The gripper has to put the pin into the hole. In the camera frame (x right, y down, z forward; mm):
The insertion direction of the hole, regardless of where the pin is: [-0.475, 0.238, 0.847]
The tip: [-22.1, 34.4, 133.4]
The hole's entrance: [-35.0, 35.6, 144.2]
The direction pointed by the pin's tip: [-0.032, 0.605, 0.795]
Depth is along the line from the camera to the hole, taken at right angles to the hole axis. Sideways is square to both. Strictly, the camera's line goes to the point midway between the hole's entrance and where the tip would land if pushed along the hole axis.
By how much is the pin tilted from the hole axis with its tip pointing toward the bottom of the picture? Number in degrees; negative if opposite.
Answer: +24
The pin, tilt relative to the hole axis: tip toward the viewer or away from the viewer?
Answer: Away
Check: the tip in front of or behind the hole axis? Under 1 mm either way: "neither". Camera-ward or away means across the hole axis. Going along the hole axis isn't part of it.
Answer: Behind
